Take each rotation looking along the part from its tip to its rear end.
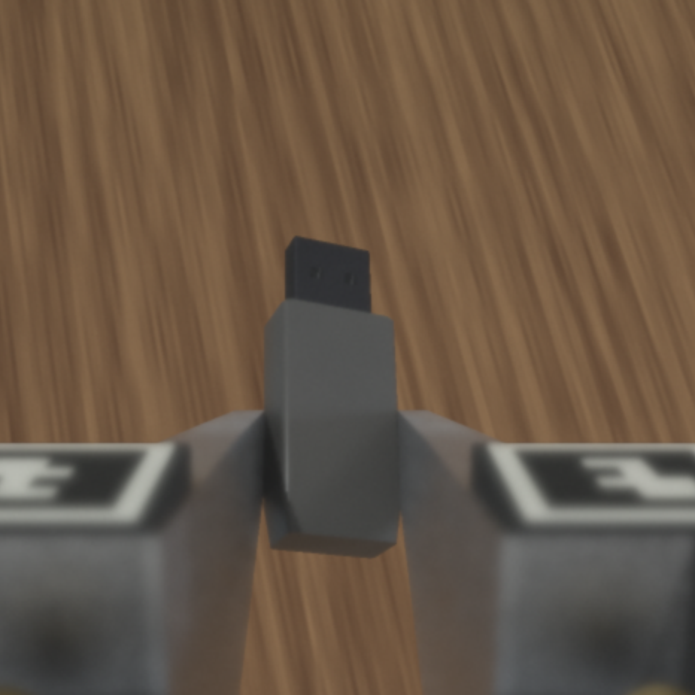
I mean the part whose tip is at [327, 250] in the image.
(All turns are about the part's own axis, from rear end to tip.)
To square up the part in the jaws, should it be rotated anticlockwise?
no
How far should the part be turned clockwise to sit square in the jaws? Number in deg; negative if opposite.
22
